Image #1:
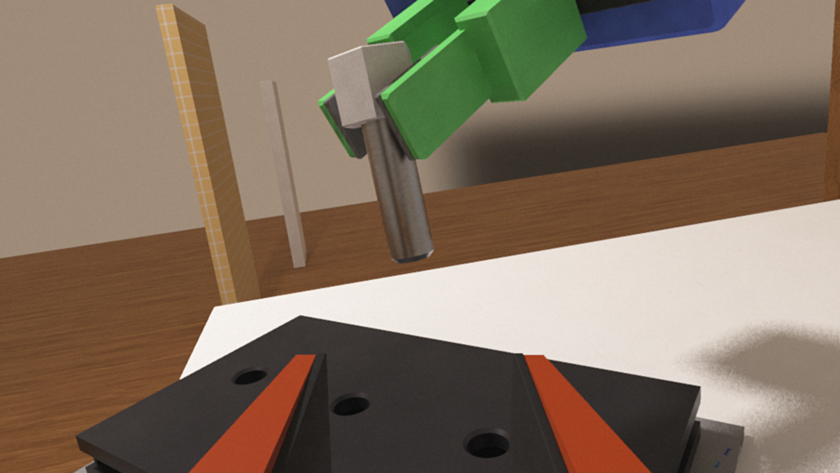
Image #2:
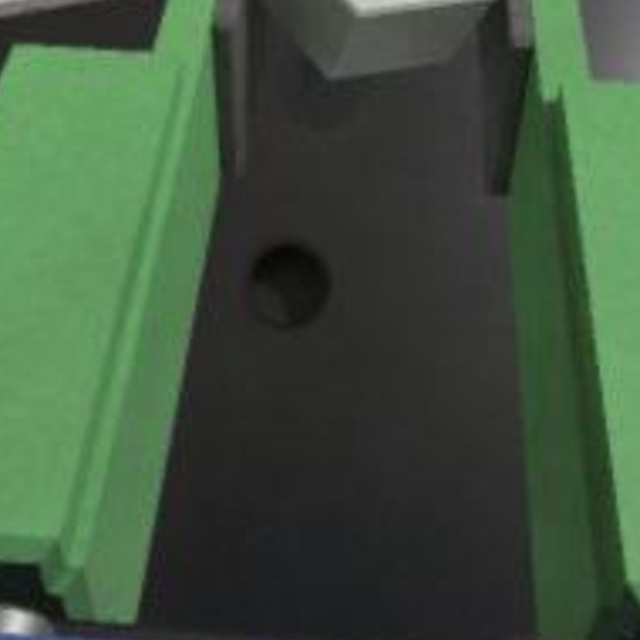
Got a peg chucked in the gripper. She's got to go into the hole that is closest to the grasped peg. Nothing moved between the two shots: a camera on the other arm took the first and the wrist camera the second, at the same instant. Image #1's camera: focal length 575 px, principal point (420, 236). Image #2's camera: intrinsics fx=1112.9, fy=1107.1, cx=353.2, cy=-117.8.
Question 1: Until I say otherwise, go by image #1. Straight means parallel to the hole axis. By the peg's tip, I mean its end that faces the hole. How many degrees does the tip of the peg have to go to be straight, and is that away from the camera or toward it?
7°, away from the camera

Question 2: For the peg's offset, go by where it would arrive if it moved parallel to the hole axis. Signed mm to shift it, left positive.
-19 mm

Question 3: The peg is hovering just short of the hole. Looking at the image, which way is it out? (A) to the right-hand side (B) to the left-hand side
B

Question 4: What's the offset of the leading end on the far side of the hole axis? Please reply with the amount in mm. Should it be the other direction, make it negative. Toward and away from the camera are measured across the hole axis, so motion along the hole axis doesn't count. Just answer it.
-7

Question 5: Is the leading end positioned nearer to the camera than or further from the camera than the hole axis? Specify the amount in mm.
7 mm nearer

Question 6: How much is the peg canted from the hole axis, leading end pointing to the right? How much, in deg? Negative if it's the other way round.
5

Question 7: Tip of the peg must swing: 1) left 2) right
1
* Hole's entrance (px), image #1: (487, 442)
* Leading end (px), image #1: (413, 258)
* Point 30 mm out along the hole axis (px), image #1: (480, 370)
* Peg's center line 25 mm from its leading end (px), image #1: (397, 184)
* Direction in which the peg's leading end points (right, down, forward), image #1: [0.20, 0.97, 0.14]
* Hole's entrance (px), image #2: (285, 282)
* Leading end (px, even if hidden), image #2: (318, 84)
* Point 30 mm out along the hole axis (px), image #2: (277, 257)
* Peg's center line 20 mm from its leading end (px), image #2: (336, 43)
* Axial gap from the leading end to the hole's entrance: 77 mm
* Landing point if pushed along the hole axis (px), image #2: (326, 195)
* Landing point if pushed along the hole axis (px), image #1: (439, 458)
